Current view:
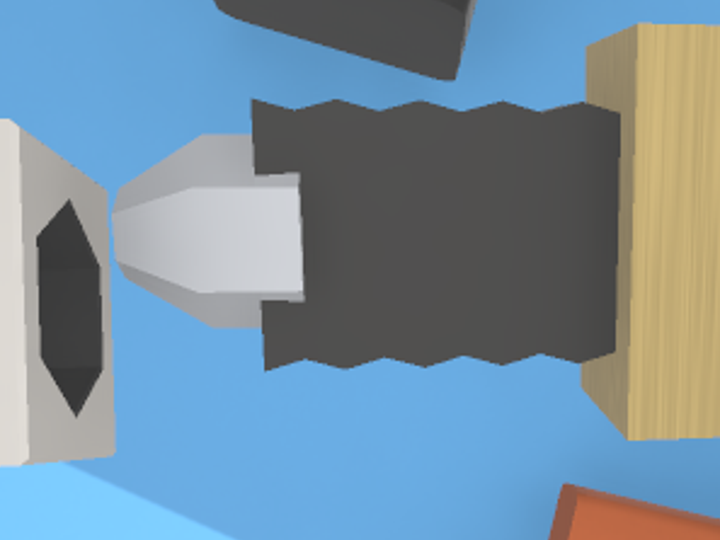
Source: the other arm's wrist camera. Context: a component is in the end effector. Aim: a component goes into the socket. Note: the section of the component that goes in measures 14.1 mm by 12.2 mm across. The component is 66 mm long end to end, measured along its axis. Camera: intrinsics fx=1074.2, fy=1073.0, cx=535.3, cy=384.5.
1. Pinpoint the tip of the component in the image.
(122, 233)
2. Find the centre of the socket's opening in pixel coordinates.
(73, 308)
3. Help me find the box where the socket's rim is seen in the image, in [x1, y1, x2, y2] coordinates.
[38, 206, 102, 408]
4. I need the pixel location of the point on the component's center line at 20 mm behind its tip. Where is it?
(401, 232)
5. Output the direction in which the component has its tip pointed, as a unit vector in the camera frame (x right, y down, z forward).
[-0.99, 0.03, -0.15]
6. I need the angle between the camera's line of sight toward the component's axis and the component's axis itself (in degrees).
78
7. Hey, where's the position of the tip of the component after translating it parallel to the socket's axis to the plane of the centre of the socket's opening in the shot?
(81, 235)
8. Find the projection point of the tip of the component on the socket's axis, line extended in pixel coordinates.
(115, 306)
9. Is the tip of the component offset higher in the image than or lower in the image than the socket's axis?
Higher
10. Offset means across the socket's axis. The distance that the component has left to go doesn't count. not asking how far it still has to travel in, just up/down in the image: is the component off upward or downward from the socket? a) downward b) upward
b
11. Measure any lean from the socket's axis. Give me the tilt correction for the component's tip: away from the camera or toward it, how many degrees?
Away from the camera, 3°
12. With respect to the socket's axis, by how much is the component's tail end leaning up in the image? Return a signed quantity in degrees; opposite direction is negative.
-1
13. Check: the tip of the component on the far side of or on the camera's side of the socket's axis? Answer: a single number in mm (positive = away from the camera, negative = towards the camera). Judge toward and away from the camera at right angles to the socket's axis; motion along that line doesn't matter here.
3
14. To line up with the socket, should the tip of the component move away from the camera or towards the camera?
Towards
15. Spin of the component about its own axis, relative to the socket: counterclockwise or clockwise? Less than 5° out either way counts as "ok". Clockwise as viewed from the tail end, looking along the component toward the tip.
Counterclockwise
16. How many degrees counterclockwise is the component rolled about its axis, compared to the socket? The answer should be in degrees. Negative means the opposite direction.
15
